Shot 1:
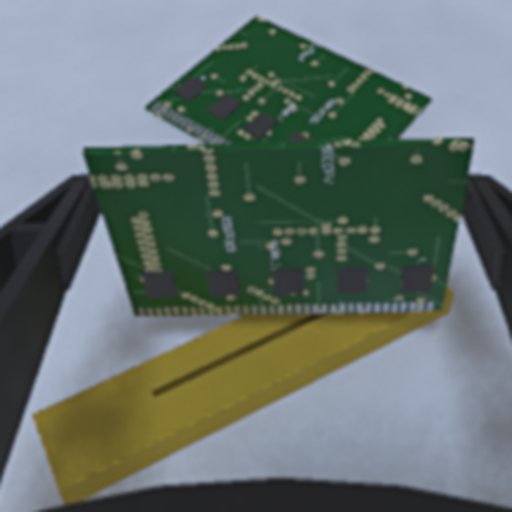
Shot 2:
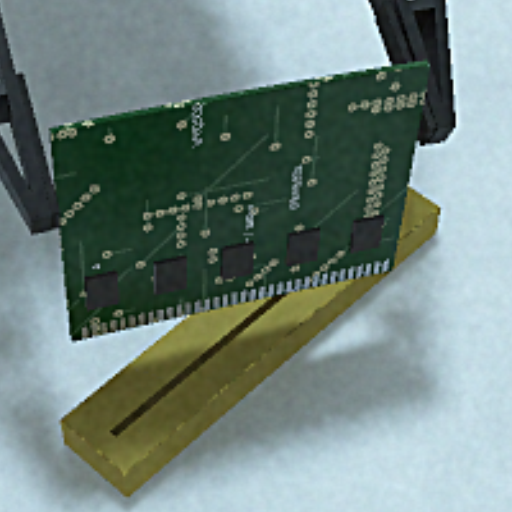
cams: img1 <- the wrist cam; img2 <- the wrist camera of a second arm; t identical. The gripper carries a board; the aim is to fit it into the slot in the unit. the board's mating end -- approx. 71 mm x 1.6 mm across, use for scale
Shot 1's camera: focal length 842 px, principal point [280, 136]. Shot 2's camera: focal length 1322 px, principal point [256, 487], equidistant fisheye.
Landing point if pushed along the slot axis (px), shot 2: [235, 328]
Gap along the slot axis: 9.2 mm
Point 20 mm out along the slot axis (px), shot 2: [233, 274]
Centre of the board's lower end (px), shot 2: [235, 302]

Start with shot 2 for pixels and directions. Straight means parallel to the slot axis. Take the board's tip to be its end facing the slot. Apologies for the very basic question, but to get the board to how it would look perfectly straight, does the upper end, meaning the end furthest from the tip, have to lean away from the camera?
No

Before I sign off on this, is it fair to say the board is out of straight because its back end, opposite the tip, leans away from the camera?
Yes
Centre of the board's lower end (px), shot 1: [287, 311]
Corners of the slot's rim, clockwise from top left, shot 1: [155, 388], [407, 268], [411, 273], [158, 395]

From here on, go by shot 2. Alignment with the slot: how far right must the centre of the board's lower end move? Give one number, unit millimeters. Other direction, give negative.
-0.4
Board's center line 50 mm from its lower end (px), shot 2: [244, 124]
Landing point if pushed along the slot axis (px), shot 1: [287, 332]

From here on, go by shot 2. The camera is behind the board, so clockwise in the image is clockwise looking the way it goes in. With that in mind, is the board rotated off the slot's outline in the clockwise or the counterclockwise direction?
It's rotated off in the clockwise direction.

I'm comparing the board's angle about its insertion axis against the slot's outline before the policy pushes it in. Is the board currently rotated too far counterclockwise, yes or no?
No.
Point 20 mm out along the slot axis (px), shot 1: [291, 280]
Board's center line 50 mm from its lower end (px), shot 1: [279, 172]
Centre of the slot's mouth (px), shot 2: [233, 333]

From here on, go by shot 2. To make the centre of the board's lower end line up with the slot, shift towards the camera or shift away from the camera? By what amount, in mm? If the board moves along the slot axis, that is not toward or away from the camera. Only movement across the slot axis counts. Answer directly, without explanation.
Towards, 1.3 mm

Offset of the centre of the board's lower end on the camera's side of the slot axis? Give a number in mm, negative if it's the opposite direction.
-1.3

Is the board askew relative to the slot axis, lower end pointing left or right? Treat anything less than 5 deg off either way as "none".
none

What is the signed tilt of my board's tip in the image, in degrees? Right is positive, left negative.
-2°
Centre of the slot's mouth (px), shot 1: [290, 328]
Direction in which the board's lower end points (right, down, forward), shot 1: [0.04, 0.67, 0.74]
